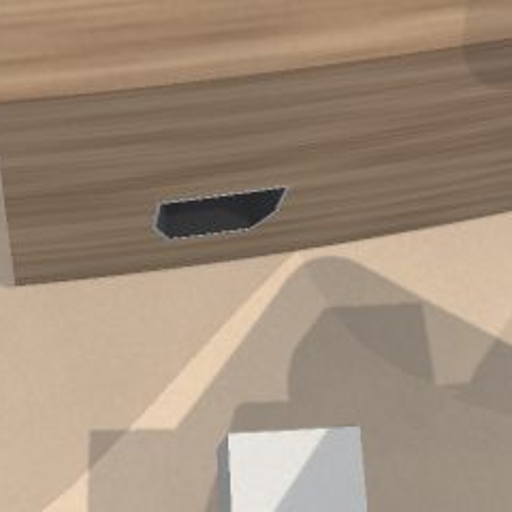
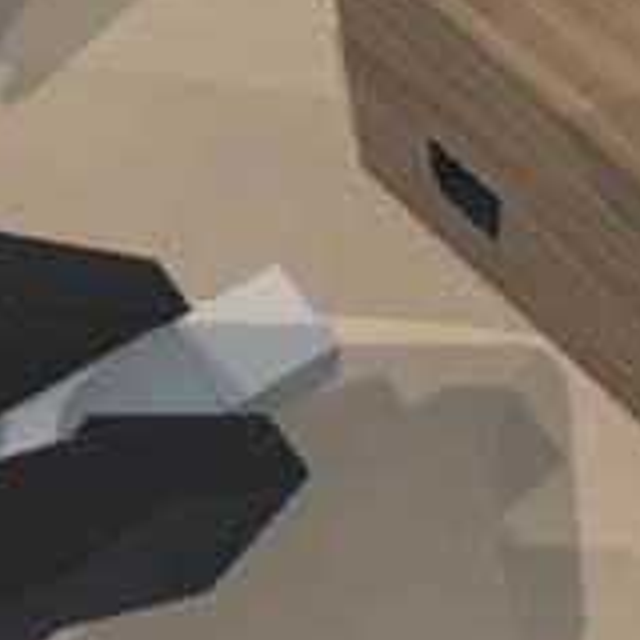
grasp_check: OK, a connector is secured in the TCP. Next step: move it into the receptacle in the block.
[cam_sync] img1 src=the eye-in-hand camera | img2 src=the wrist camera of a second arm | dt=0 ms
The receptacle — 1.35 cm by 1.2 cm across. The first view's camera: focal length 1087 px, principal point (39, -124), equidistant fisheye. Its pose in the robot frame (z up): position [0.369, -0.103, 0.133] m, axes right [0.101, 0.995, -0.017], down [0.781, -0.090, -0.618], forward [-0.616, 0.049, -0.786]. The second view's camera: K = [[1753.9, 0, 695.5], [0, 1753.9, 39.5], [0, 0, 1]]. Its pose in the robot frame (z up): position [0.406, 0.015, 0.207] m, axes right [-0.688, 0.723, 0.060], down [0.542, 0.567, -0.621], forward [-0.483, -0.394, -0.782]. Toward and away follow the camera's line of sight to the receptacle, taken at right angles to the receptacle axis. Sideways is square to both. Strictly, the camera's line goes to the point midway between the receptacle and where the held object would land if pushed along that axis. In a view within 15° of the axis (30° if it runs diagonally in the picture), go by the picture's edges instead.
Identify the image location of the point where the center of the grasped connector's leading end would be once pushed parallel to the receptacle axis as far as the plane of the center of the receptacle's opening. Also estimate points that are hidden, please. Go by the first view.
(238, 208)
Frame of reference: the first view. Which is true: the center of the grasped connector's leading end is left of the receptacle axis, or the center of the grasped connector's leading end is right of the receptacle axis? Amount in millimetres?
2.4 mm right
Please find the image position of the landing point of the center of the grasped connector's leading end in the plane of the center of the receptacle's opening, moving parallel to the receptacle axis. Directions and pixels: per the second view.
(477, 197)
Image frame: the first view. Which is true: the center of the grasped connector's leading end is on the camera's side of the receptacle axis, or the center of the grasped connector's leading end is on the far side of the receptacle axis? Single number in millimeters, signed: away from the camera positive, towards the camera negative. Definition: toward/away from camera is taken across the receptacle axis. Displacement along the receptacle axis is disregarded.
-0.9
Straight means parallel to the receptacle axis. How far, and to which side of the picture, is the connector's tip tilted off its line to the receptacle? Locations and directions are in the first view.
6° to the right
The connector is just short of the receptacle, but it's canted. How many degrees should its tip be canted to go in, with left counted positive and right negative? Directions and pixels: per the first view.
+6°
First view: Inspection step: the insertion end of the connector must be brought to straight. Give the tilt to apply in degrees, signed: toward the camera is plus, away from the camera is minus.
5°
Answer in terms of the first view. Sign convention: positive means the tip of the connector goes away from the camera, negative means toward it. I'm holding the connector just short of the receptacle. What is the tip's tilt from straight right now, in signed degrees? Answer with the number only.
5
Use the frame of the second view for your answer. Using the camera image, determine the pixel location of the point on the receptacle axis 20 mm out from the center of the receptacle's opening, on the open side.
(340, 290)
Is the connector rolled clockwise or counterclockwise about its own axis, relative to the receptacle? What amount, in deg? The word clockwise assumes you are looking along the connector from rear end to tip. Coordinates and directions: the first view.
2° clockwise
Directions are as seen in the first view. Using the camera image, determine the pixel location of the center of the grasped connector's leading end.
(281, 440)
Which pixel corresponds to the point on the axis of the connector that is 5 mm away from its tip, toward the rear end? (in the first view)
(285, 487)
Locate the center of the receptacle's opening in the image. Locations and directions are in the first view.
(217, 215)
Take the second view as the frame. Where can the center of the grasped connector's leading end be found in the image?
(311, 327)
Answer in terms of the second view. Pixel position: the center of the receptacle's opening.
(466, 193)
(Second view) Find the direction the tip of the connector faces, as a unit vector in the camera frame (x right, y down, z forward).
[0.76, -0.43, 0.48]
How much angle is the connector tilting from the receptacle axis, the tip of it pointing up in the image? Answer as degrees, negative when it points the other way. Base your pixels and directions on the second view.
-7
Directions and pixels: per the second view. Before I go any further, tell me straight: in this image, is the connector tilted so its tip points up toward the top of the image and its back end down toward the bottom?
No
